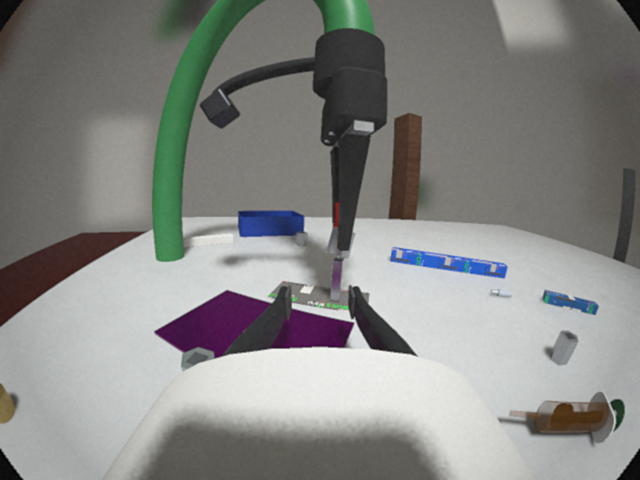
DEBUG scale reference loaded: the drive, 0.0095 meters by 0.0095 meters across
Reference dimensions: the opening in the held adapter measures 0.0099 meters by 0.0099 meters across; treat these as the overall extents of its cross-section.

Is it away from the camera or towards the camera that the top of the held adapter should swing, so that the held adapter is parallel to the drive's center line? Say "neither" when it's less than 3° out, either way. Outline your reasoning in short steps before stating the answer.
If it were straight, the held adapter would be seen about 73° from end-on
It's seen about 91° from end-on
Its top leans 91 - 73 = 18° away from the camera, so its leading end points towards the camera
=> Towards
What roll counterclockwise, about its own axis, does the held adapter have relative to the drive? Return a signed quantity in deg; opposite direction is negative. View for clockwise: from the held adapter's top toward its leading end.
-5
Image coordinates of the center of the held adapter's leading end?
(337, 255)
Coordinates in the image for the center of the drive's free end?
(338, 257)
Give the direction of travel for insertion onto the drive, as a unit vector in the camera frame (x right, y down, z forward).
[-0.05, 0.97, 0.23]
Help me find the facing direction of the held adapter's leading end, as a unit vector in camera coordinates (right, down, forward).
[-0.27, 0.96, -0.06]
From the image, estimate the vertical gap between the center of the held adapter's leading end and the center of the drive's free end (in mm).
4.7
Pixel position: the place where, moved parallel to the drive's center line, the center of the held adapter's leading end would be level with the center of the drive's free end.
(336, 260)
